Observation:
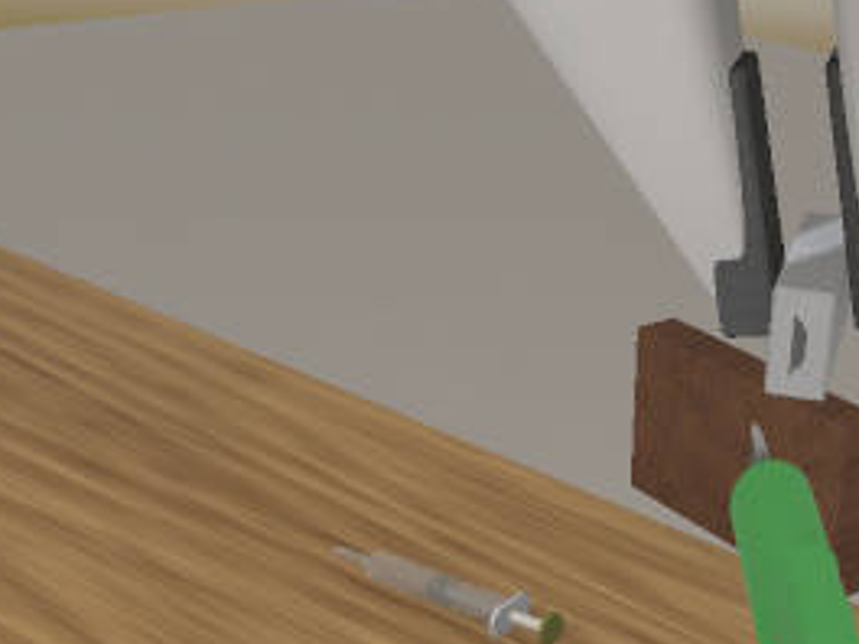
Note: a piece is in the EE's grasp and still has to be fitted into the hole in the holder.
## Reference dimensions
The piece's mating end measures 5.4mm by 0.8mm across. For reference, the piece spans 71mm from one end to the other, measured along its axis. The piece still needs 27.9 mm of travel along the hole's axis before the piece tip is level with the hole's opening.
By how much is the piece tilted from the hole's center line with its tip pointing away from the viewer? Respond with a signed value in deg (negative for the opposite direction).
7
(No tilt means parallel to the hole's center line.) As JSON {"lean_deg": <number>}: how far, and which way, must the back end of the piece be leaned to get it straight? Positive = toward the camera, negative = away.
{"lean_deg": -7}
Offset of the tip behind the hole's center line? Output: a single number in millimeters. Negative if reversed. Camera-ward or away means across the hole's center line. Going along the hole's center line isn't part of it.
-2.7
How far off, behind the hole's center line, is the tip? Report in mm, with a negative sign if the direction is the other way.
-2.7
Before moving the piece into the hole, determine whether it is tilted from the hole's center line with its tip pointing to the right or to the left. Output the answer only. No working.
left
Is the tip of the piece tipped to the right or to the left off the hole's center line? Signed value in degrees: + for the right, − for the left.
-15
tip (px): (755, 447)
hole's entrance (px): (798, 346)
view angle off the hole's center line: 26°
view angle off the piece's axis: 27°
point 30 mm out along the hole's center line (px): (748, 486)
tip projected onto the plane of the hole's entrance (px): (801, 322)
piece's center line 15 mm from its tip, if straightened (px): (723, 536)
